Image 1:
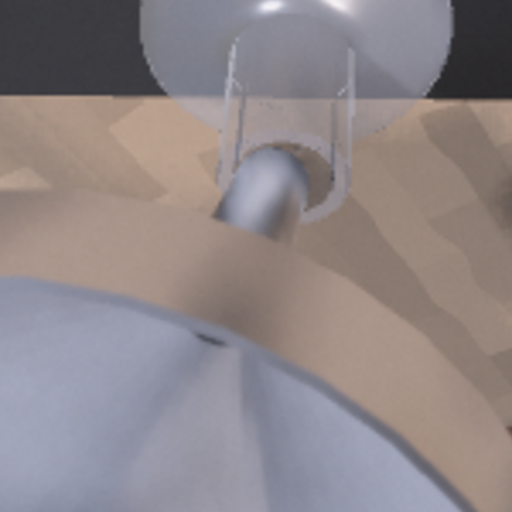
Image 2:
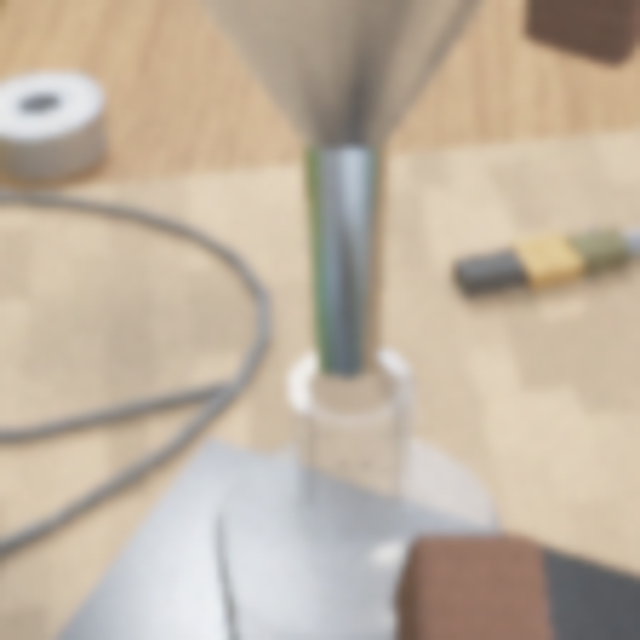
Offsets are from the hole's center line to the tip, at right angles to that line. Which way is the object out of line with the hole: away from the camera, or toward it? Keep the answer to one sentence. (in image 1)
It is out of line toward the camera.

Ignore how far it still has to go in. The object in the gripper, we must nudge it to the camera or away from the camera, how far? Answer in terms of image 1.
Away from the camera, 1 mm.

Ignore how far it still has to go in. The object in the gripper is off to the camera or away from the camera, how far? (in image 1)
To the camera, 1 mm.

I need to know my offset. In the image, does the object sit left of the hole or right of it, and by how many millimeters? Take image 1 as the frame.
Left of it, 1 mm

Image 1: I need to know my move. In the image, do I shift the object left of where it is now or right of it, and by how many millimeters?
Right of it, 1 mm

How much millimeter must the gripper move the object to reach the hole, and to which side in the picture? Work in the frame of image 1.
1 mm to the right

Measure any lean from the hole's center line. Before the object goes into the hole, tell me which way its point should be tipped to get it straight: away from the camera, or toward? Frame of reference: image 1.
Toward

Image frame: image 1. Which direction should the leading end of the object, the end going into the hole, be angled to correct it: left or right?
left

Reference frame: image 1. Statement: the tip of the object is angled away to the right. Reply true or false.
true
